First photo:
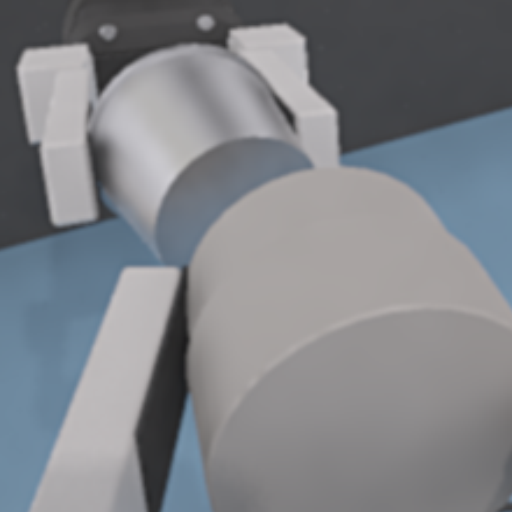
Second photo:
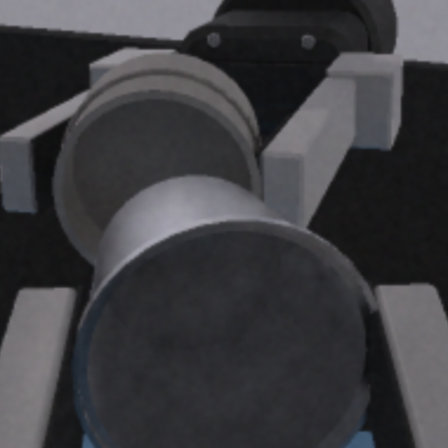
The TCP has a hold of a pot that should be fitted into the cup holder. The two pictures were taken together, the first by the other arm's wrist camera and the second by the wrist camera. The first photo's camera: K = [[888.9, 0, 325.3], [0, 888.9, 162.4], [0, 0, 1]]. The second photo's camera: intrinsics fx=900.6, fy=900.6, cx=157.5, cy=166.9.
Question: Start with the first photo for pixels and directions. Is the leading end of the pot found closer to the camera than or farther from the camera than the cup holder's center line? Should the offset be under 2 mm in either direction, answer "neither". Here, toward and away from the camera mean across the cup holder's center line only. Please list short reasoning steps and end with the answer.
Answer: The first photo: leading end at (242, 218), cup holder at (320, 285)
The second photo: leading end at (191, 266), cup holder at (156, 192)
Let g be the gap along the axis, d the offset away from the first photo's camera, and s the offset to the right in the first photo
s ≈ -9.5 mm
In the first photo it looks 18.8 mm out along the axis: 0.63 g - 0.78 d - 0.04 s = 18.8
In the second photo it looks 12.9 mm out along the axis: 0.32 g + 0.95 d - 0.02 s = 12.9
Solving: g = 32.3 mm, d = 2.5 mm
Answer: Farther
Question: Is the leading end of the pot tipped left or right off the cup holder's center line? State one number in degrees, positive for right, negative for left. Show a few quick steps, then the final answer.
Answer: Leading end at (242, 218)
30 mm back along its center line: (198, 157)
If it were straight, that would be at (221, 151)
The difference has a component of 23.1 px left
At about 4.28 px/mm, that's 23.1 / 4.28 = 5.4 mm
Its tail end leans asin(5.4 / 30) = 10° that way, so its leading end points right
Answer: 10
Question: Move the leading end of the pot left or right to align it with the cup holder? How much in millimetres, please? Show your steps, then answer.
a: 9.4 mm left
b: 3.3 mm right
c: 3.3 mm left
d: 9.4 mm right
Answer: Leading end at (242, 218), cup holder at (320, 285)
Gap along the axis ≈ 32.2 mm
Pushed straight in, it lands at (273, 313)
Its miss has a component of 53.8 px left
Scale that way ≈ 5.7 px/mm
Offset = 53.8 / 5.7 = 9.4 mm
Answer: d
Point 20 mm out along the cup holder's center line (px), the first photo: (295, 225)
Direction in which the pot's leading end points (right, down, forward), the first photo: [0.42, 0.43, -0.80]
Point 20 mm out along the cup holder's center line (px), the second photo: (150, 222)
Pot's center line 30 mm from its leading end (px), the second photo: (220, 340)
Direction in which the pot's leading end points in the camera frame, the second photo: [-0.12, -0.30, 0.95]
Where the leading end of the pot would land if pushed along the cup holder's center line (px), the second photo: (194, 210)
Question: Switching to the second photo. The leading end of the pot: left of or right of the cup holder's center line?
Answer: Right
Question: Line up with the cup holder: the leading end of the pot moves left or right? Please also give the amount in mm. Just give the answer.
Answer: Left, 9.2 mm
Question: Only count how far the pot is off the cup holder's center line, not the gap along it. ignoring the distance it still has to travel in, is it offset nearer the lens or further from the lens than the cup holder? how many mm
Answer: further from the lens, 3.2 mm
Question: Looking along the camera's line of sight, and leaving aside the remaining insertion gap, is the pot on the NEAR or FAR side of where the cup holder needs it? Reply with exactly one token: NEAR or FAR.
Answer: FAR
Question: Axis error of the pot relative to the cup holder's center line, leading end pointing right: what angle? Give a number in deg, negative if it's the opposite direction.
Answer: -11
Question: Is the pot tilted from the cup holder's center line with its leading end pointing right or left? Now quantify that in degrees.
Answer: Left, 11°
